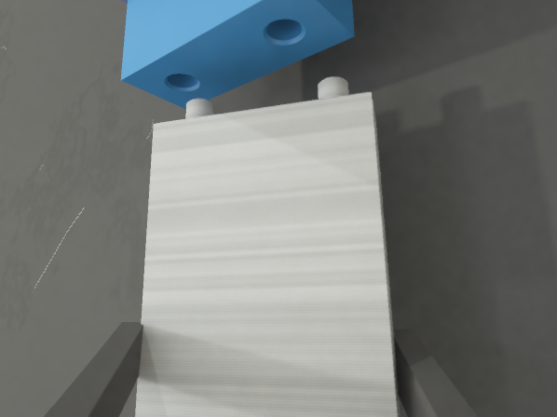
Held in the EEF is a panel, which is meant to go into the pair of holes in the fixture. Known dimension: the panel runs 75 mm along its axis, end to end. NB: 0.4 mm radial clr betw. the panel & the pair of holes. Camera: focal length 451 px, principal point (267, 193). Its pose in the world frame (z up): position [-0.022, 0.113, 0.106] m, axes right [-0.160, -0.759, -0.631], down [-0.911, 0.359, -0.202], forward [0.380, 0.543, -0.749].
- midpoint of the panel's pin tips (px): (263, 93)
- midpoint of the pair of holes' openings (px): (228, 60)
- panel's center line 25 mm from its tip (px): (264, 196)
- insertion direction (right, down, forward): [-0.01, -0.96, 0.27]
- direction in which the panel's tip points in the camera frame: [-0.01, -0.96, 0.27]
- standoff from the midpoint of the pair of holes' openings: 7.1 mm
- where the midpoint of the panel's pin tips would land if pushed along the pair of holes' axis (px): (263, 66)
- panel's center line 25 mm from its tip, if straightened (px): (264, 196)
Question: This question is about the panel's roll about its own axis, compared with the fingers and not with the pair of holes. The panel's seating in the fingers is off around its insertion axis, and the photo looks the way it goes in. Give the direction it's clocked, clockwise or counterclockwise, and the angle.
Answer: counterclockwise, 17°
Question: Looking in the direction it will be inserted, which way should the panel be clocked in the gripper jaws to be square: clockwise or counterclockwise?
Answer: Clockwise
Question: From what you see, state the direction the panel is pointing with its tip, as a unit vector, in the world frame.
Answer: [0.98, -0.19, 0.00]
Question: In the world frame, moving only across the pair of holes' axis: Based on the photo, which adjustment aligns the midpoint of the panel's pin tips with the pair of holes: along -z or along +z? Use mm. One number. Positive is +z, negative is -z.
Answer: 7.5
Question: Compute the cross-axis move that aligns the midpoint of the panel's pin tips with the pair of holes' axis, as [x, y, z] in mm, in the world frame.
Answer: [0.8, 4.3, 7.5]
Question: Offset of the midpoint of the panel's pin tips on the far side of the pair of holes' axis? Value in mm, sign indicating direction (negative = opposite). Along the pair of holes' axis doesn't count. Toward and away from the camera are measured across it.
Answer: 2.7
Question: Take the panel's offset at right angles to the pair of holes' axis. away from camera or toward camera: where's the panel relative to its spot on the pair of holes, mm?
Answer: away from camera, 2.7 mm
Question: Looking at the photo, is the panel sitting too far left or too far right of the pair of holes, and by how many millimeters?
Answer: Too far right, 8.3 mm
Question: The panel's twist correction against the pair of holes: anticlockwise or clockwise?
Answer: The twist correction is anticlockwise.
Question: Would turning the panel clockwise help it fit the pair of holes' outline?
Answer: No.
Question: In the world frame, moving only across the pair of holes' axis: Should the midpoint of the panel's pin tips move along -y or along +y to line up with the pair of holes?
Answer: +y
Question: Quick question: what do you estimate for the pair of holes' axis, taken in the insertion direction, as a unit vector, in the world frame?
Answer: [0.98, -0.19, 0.00]
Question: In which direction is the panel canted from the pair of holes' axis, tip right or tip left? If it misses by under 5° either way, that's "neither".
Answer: neither
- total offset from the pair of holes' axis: 8.7 mm
